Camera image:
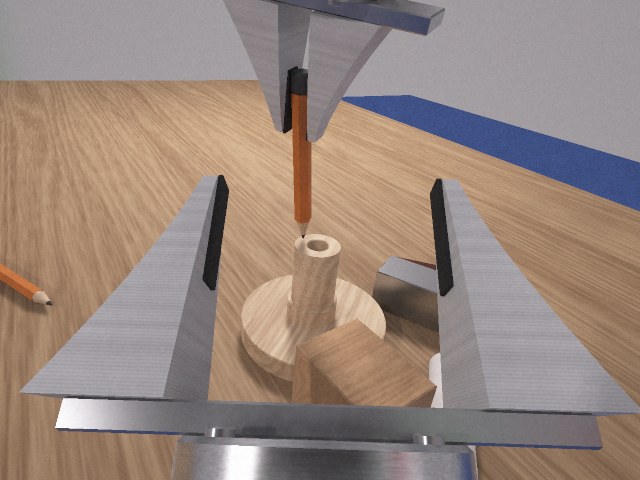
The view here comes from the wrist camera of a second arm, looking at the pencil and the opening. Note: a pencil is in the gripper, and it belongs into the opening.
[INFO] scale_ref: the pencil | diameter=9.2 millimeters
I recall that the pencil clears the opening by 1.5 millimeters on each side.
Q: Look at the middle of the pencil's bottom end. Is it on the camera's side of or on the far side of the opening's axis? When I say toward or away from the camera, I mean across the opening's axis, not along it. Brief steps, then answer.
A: Bottom at (303, 238), opening at (317, 245)
Gap along the axis ≈ 1.2 mm
Pushed straight in, it lands at (303, 240)
Its miss has a component of 3.7 px away from the camera
Scale that way ≈ 0.88 px/mm
Offset = 3.7 / 0.88 = 4.2 mm
Final answer: far side
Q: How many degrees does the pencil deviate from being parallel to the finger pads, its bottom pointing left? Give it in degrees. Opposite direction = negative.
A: -6
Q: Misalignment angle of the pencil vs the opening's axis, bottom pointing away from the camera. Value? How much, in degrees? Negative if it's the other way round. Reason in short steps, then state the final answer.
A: If it were straight, the pencil would be seen about 61° from end-on
It's seen about 52° from end-on
Its tail end leans 61 - 52 = 9° towards the camera, so its bottom points away from the camera
Final answer: 9
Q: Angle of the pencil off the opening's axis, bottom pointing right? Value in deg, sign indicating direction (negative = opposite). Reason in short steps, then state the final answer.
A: Bottom at (303, 238)
50 mm back along its center line: (302, 157)
If it were straight, that would be at (310, 151)
The difference has a component of 7.0 px left
At about 2.02 px/mm, that's 7.0 / 2.02 = 3.5 mm
Its tail end leans asin(3.5 / 50) = 4° that way, so its bottom points right
Final answer: 4
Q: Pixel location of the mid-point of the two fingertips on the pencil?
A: (298, 134)
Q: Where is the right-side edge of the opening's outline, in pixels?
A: (328, 246)
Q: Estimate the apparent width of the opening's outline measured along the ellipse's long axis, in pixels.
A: 22
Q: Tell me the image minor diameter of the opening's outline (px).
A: 11
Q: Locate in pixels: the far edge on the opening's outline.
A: (318, 239)
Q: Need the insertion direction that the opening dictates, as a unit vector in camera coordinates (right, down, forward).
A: [-0.09, 0.87, 0.48]
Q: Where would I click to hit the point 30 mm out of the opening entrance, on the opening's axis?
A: (323, 195)
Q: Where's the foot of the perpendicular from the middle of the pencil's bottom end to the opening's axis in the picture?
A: (318, 243)
